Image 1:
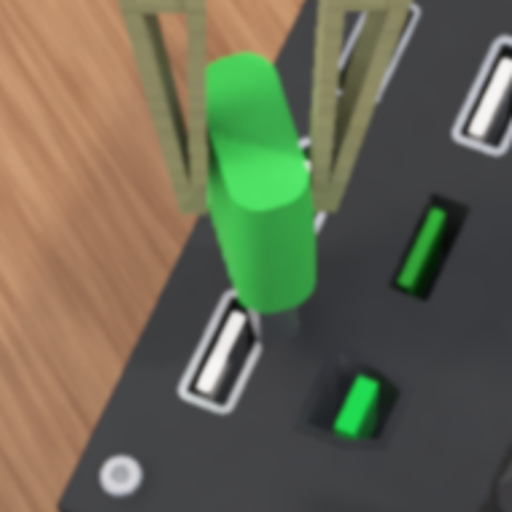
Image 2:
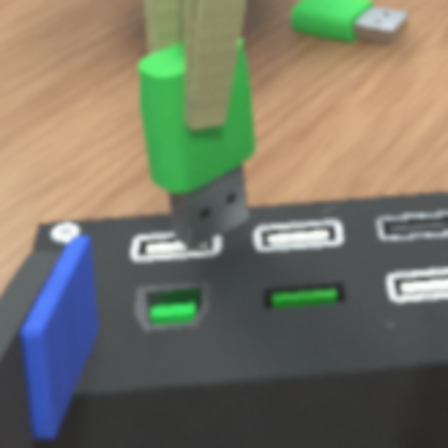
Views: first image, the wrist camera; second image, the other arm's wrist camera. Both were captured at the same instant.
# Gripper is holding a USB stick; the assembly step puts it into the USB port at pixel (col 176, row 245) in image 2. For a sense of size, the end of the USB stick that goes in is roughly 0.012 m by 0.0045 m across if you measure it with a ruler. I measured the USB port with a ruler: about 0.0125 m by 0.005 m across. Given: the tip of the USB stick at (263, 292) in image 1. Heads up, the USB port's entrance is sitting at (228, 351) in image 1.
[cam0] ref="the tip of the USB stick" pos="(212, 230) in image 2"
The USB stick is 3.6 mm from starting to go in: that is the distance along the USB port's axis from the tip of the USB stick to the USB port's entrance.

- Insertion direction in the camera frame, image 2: [0.03, 0.83, 0.55]
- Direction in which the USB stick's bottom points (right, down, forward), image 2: [0.03, 0.83, 0.55]
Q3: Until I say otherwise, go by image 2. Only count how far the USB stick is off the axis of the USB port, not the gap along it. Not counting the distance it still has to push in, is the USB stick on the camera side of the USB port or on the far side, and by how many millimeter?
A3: On the camera side, 2 mm.
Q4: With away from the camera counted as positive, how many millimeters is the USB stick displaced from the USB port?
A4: -2 mm
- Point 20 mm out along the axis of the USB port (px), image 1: (217, 261)
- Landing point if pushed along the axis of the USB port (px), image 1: (265, 308)
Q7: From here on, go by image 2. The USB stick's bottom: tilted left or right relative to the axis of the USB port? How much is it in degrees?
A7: 0 degrees
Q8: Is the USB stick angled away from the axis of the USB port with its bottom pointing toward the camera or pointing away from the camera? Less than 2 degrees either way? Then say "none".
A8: none
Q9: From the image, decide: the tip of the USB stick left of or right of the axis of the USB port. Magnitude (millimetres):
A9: 6 mm right
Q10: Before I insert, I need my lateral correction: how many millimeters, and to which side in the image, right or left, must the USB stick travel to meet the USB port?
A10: 6 mm, left
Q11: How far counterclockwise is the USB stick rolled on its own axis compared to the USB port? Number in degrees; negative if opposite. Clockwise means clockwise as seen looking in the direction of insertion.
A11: +41
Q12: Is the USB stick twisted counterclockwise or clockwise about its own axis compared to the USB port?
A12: Counterclockwise
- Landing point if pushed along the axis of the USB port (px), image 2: (214, 248)
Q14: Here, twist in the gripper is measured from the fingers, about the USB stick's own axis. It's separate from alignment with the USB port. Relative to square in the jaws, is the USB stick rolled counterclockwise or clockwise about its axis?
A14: Counterclockwise
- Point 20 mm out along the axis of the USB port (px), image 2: (160, 138)
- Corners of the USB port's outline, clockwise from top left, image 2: (138, 239), (215, 233), (214, 251), (136, 258)
